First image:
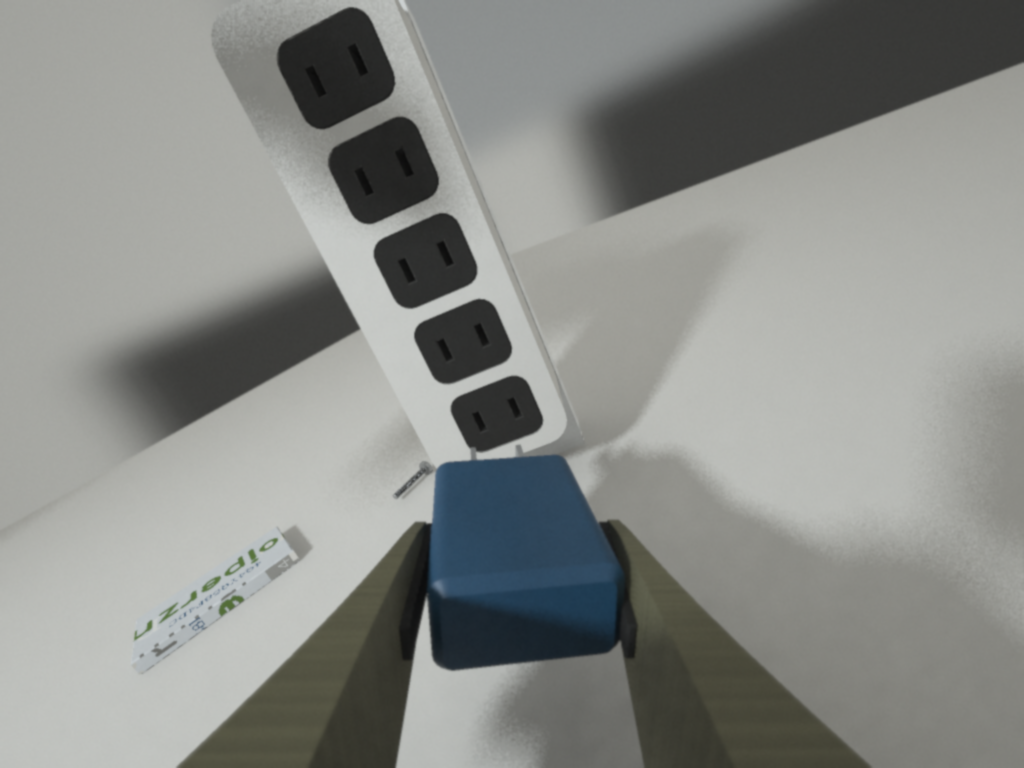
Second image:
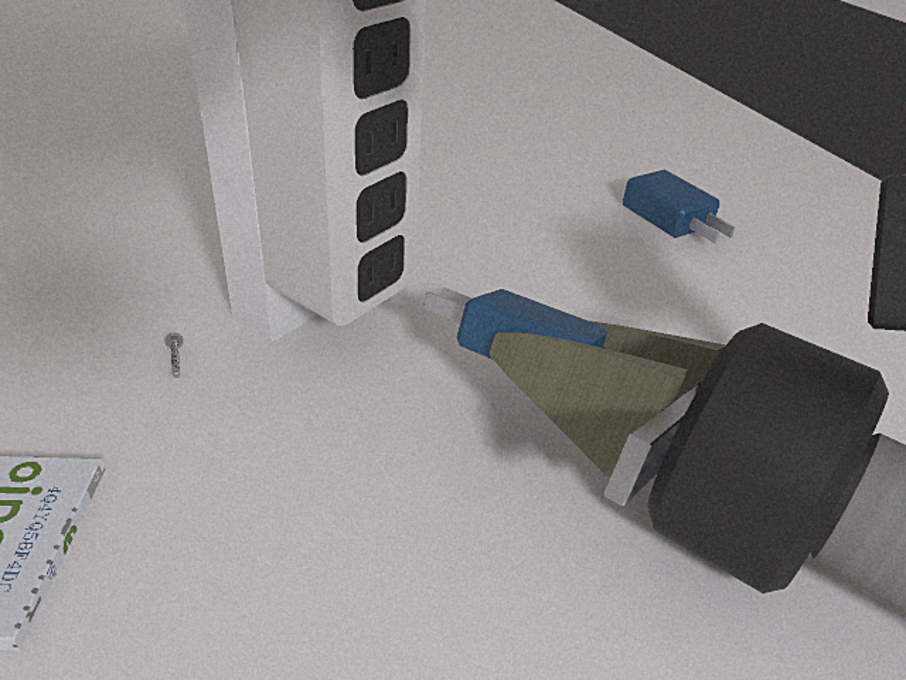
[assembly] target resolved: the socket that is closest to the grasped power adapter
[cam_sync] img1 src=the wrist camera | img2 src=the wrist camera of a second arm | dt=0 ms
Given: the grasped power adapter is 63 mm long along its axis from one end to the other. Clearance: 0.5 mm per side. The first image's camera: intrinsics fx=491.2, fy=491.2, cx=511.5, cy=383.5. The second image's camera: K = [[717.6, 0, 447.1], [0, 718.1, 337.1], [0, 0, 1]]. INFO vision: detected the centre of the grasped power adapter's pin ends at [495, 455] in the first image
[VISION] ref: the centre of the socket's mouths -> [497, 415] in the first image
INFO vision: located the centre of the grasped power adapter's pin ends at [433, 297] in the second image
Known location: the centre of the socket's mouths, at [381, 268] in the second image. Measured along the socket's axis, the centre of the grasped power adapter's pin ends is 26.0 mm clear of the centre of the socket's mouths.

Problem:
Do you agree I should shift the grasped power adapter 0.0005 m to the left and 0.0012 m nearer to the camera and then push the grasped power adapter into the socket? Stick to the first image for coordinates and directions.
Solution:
No. Tilt the grasped power adapter's back end 7° to the left and 3° further from the camera, pivoting on its leading end. Turn it 22° anticlockwise, as seen from its back end. Then make that move, and push it straight in.
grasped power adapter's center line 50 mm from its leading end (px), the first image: [519, 572]
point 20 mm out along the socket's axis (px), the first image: [494, 442]
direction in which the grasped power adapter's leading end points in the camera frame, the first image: [-0.12, -0.29, 0.95]
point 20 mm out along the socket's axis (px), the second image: [421, 288]
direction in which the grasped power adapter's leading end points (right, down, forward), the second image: [-0.86, -0.36, 0.36]
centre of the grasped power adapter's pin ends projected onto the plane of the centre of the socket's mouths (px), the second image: [381, 271]
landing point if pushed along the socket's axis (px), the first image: [498, 418]
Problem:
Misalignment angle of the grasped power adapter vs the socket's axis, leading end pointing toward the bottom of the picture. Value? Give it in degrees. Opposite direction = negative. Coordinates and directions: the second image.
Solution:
5
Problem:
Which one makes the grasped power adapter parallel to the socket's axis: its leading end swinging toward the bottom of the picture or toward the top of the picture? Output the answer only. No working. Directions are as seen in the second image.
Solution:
up
